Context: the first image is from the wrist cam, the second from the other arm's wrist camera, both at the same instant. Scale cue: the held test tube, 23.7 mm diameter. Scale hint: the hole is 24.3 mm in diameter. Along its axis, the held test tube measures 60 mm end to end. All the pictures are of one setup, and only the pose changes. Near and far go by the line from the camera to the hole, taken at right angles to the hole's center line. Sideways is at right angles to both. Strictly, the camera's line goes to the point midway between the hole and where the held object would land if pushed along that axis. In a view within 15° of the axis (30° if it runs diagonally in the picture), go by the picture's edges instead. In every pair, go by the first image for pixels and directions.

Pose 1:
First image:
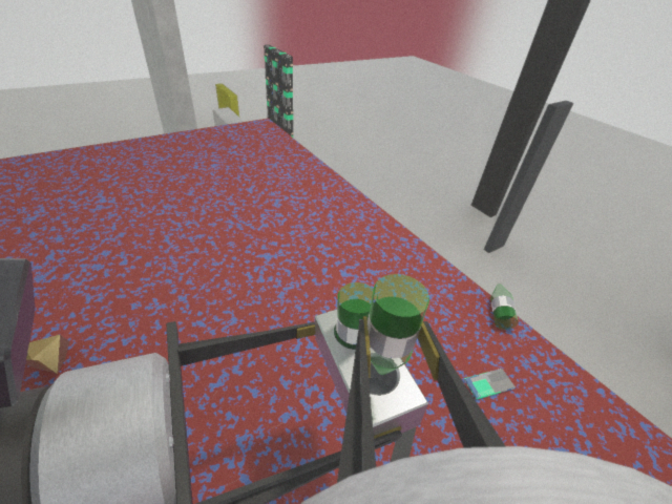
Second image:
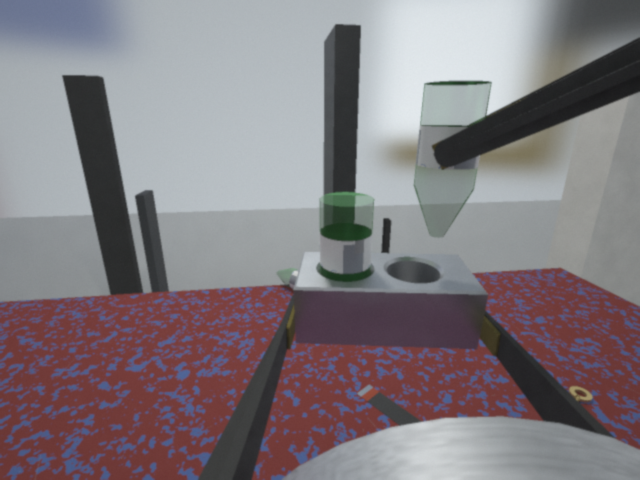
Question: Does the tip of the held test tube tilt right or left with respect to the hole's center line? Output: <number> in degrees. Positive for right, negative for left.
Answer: -2
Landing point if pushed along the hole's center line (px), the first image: (378, 386)
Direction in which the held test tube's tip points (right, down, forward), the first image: [-0.05, 0.75, 0.66]
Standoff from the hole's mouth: 18 mm

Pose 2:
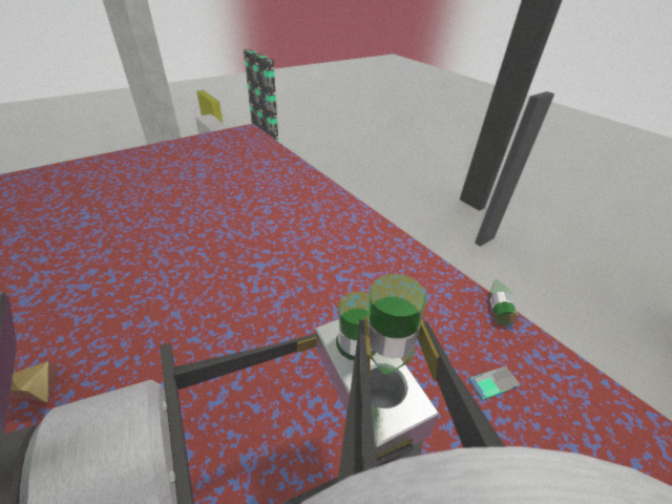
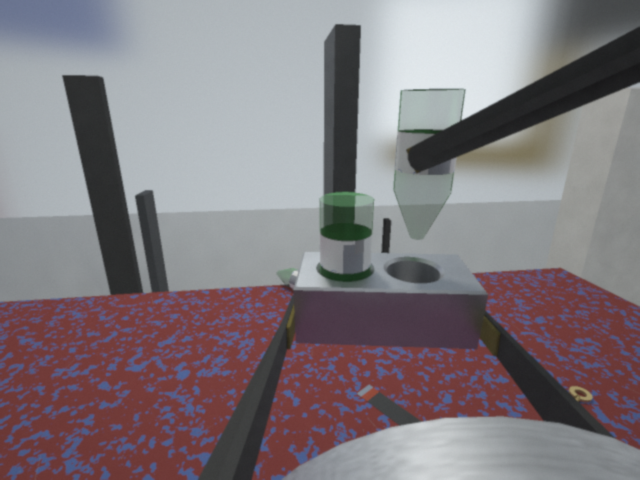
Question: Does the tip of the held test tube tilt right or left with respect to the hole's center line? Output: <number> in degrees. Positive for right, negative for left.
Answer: 0
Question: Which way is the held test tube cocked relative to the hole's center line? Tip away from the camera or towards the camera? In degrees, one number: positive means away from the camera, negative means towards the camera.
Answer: 0
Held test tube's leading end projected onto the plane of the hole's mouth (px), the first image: (383, 384)
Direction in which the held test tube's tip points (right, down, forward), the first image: [0.01, 0.75, 0.66]
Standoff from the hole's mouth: 16 mm

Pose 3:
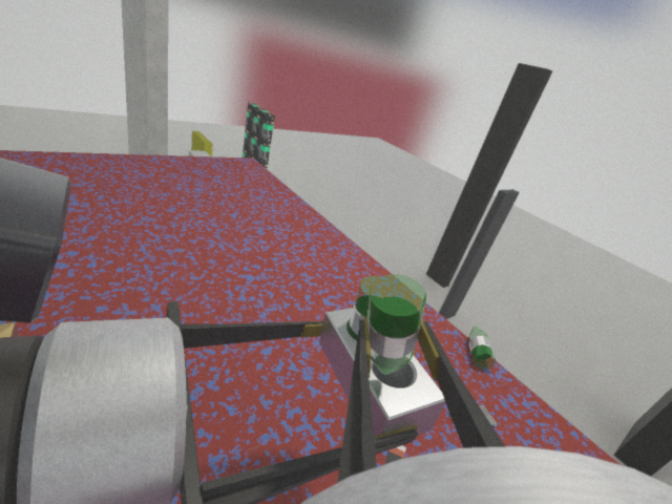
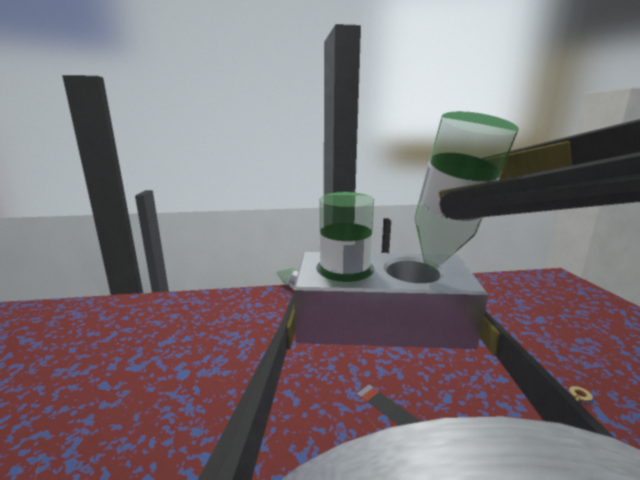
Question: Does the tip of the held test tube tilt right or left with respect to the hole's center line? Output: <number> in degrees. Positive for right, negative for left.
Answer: 6
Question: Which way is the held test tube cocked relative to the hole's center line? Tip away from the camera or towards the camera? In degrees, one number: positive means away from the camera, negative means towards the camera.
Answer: 14
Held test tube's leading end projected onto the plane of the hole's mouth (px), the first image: (382, 379)
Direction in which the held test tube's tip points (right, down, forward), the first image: [0.01, 0.75, 0.66]
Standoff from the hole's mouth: 7 mm

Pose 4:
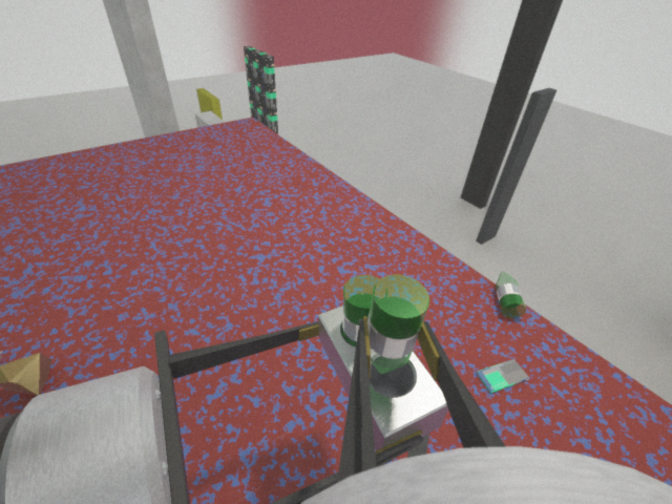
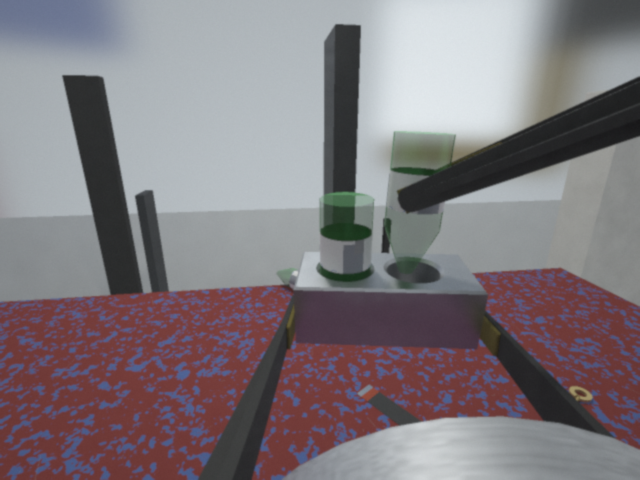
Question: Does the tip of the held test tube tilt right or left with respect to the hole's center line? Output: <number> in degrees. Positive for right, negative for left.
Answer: -3
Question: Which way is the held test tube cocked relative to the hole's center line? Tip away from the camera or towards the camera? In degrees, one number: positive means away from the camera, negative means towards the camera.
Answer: 1
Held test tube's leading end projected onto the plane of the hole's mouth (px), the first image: (382, 368)
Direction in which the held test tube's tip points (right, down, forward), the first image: [-0.04, 0.73, 0.68]
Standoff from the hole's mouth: 0 mm

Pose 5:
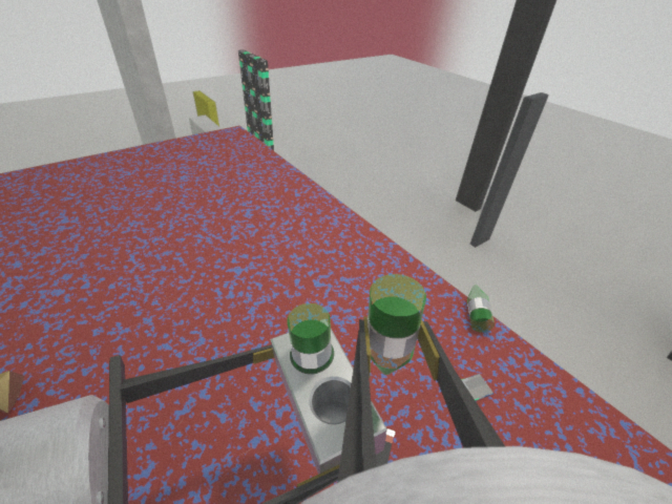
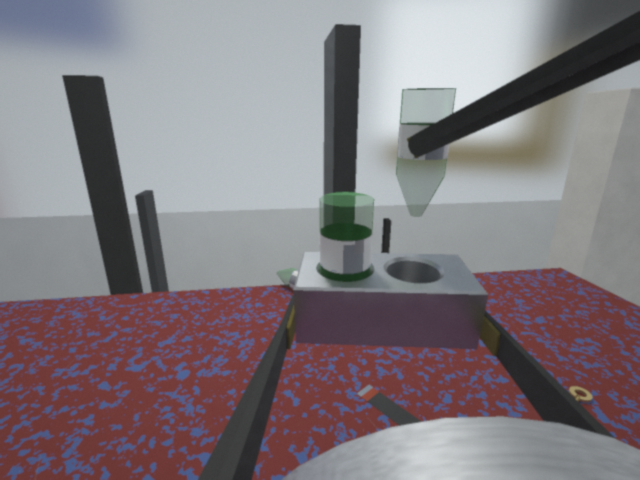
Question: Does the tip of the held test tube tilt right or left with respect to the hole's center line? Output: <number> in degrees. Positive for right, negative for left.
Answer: 0
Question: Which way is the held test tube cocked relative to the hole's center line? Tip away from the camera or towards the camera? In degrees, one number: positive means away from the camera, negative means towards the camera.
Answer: 0
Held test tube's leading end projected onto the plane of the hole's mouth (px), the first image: (383, 385)
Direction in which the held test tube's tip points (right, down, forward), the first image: [0.01, 0.75, 0.66]
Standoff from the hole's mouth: 17 mm
